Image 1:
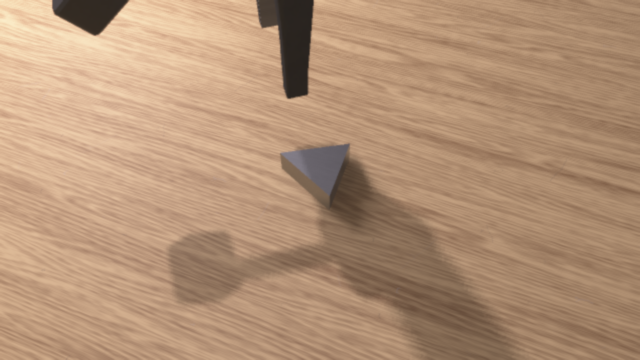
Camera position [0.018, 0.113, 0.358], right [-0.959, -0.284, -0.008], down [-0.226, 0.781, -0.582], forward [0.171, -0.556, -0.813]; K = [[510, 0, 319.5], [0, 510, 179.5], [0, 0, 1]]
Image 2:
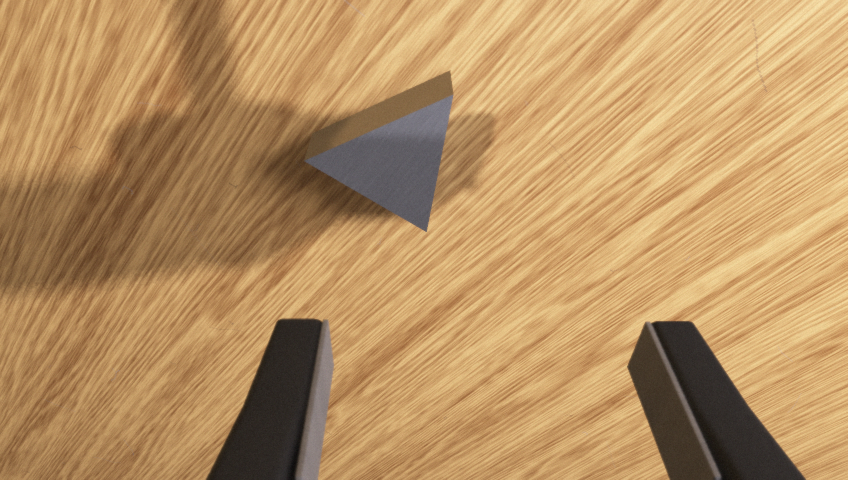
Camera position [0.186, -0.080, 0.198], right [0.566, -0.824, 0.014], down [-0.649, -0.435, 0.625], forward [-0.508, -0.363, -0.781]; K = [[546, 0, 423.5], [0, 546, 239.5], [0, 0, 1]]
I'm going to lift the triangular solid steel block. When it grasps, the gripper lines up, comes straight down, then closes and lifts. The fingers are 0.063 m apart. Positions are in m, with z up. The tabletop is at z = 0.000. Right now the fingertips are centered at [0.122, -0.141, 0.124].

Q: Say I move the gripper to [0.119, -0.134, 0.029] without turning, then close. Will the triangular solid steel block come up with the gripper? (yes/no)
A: no

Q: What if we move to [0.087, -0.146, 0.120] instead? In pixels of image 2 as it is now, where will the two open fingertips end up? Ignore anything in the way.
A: [284, 414] and [538, 415]
